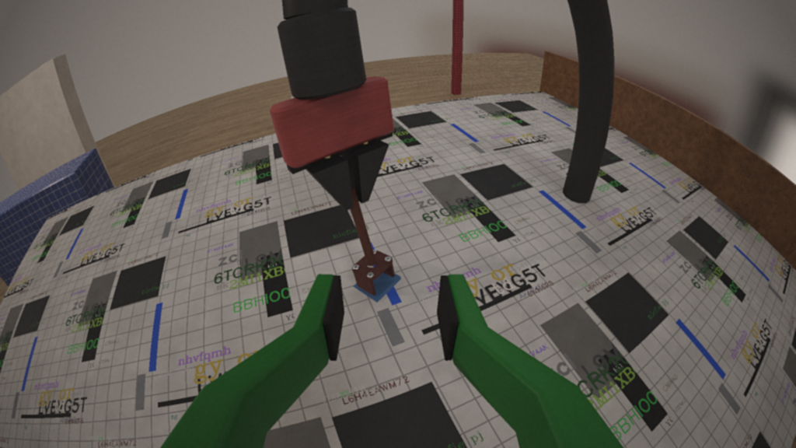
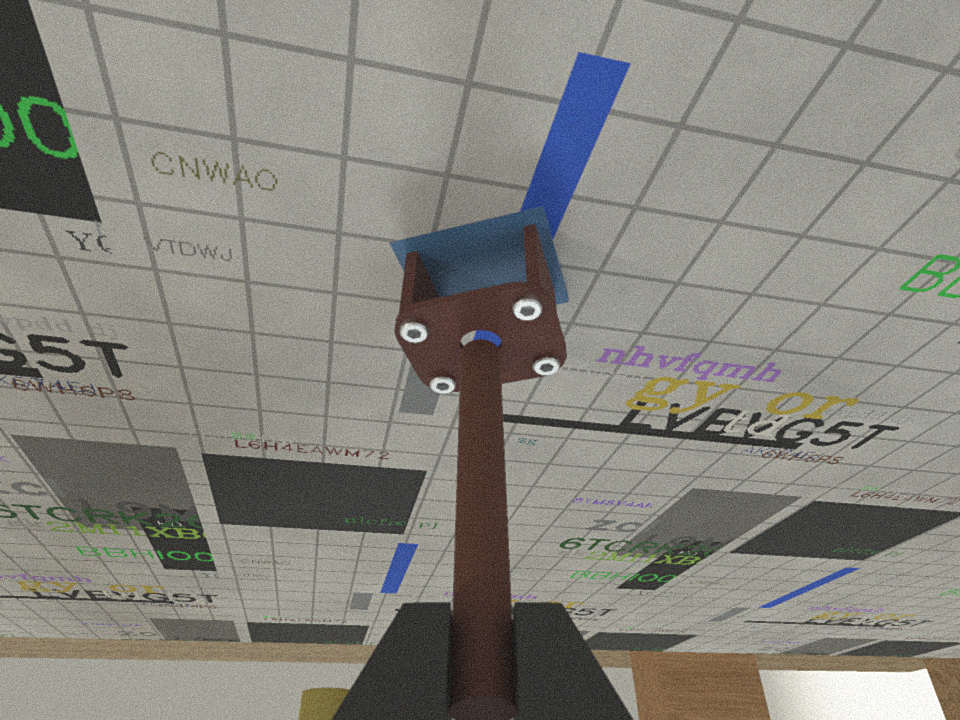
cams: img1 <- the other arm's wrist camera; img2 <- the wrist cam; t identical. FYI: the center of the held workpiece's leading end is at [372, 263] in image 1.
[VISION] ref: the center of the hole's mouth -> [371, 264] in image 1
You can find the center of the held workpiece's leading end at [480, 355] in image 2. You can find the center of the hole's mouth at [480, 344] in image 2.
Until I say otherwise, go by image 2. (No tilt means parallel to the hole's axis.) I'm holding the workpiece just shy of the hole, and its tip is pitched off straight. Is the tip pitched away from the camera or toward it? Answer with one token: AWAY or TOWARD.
AWAY

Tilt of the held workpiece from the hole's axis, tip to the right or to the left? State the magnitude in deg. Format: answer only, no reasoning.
Left, 1°

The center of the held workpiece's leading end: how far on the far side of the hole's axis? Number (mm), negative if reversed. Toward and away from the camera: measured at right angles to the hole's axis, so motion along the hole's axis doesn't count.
1.3

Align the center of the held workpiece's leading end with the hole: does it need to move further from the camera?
No
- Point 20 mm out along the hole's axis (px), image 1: [368, 249]
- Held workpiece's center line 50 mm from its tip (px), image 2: [481, 531]
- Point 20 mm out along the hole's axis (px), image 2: [480, 413]
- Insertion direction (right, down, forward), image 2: [0.01, -0.76, 0.65]
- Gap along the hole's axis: 2.1 mm
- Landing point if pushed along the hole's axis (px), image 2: [480, 348]
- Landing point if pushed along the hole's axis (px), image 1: [372, 264]
